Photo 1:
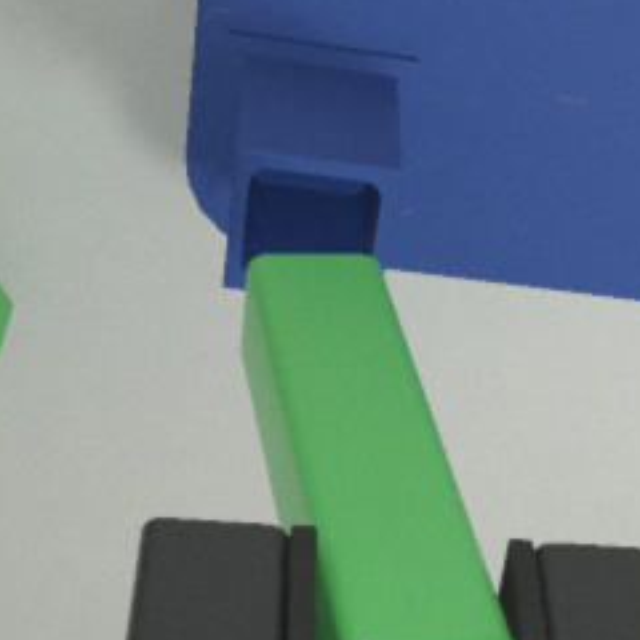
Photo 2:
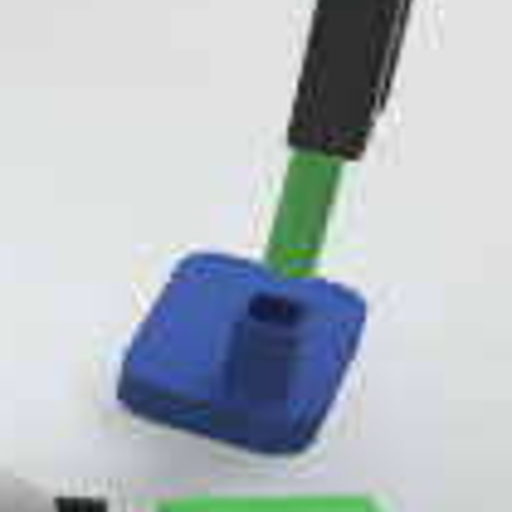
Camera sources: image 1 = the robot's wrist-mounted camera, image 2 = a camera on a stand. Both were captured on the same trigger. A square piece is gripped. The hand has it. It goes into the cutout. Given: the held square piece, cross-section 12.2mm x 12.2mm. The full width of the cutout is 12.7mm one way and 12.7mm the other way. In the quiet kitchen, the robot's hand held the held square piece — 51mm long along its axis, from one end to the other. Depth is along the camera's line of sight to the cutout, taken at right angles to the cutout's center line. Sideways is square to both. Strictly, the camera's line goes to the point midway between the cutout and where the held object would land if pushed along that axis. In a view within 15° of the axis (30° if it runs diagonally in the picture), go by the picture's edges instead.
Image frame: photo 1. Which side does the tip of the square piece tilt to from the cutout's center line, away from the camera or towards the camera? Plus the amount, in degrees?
1° towards
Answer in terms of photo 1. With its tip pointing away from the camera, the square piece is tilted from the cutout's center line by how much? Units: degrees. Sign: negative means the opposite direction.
-1
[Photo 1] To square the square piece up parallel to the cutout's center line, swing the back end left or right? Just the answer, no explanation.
left
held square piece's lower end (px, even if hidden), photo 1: [309, 306]
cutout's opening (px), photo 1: [310, 232]
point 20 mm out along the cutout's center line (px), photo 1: [305, 345]
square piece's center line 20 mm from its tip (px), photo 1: [347, 439]
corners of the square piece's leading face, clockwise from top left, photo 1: [254, 257], [372, 257], [360, 353], [247, 354]
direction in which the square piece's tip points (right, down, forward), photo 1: [-0.27, -0.62, 0.73]
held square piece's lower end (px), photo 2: [288, 269]
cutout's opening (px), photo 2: [275, 310]
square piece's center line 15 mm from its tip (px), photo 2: [303, 213]
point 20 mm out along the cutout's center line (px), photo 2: [291, 242]
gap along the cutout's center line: 12.3 mm
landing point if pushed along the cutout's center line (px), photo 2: [279, 311]
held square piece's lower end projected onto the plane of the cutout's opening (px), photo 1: [311, 239]
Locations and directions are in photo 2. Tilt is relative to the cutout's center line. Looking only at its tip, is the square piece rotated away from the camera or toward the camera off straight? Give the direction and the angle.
Toward the camera, 10°
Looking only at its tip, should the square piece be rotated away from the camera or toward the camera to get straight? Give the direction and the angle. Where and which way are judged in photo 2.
Away from the camera, 10°
